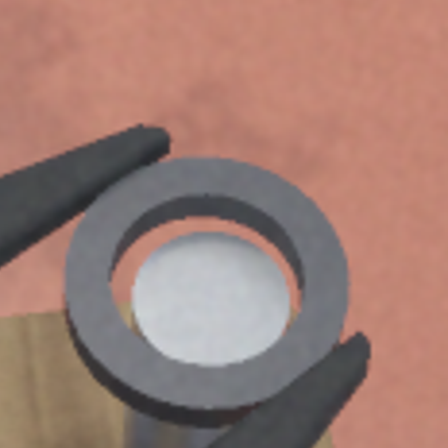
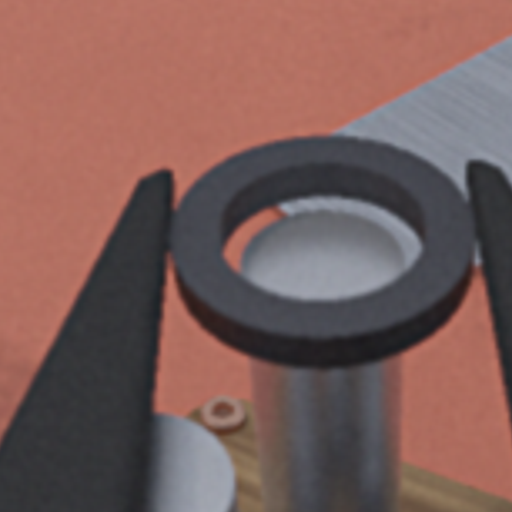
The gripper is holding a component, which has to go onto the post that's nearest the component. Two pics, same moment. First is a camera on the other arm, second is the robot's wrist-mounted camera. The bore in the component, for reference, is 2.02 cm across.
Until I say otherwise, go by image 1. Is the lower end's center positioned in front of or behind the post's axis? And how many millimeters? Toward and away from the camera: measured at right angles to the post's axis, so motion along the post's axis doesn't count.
0.9 mm in front

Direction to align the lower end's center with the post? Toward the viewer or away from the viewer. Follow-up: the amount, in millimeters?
0.9 mm away

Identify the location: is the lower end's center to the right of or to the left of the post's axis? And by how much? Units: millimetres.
0.7 mm left
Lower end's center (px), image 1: (204, 299)
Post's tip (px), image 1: (211, 298)
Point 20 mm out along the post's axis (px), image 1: (225, 200)
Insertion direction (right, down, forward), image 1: [-0.07, 0.59, 0.80]
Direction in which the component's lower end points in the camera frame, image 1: [-0.06, 0.59, 0.80]
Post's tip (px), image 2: (322, 263)
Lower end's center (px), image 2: (323, 262)
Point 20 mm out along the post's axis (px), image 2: (317, 108)
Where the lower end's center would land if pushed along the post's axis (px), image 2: (323, 270)
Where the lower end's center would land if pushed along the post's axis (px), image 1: (204, 305)
